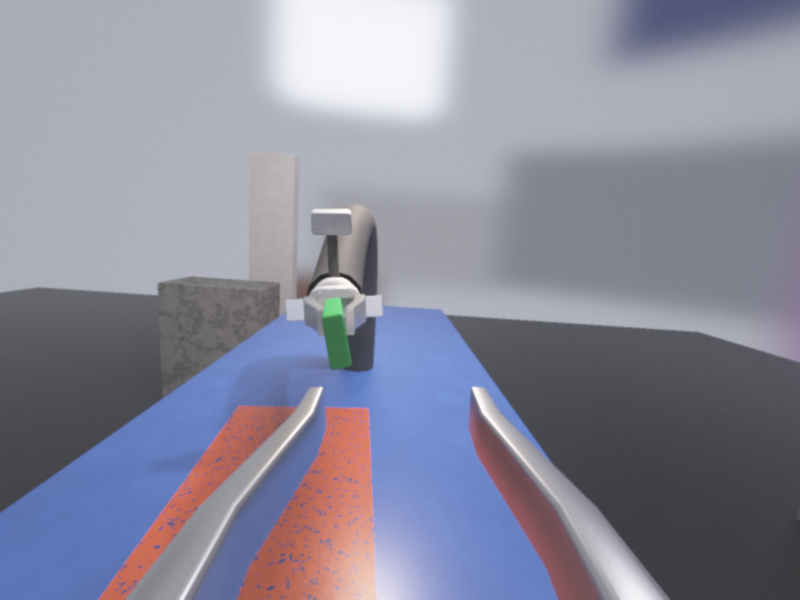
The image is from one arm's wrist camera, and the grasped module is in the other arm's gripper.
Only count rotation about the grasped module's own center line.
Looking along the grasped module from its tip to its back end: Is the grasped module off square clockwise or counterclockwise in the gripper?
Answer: counterclockwise
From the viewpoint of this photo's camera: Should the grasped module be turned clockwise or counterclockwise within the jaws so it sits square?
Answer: clockwise
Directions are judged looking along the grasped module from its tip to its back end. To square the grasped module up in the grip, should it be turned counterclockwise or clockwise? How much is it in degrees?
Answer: 7° clockwise
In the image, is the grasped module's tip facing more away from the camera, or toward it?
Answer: toward
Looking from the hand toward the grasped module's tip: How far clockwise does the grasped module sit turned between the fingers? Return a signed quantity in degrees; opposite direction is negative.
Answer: 7
